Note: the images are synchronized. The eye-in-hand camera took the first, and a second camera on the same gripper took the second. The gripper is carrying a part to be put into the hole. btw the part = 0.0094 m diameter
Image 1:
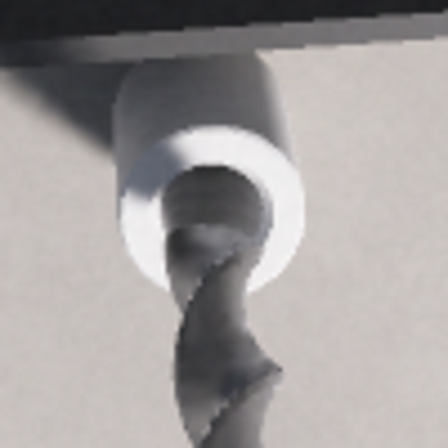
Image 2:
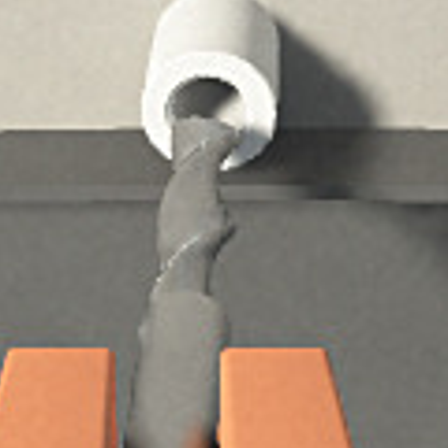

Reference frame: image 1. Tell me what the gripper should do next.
It's lined up and straight, so slide it straight in.
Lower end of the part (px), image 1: (214, 246)
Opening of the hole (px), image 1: (211, 216)
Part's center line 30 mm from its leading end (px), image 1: (232, 407)
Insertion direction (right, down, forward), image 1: [-0.07, -0.60, 0.80]
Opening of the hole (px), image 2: (208, 113)
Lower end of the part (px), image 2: (207, 132)
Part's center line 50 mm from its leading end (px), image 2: (183, 347)
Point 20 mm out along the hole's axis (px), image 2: (200, 184)
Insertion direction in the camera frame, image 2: [0.07, -0.61, 0.79]
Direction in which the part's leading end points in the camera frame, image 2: [0.07, -0.61, 0.79]
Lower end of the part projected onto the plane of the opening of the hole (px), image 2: (209, 112)
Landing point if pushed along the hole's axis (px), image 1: (210, 218)
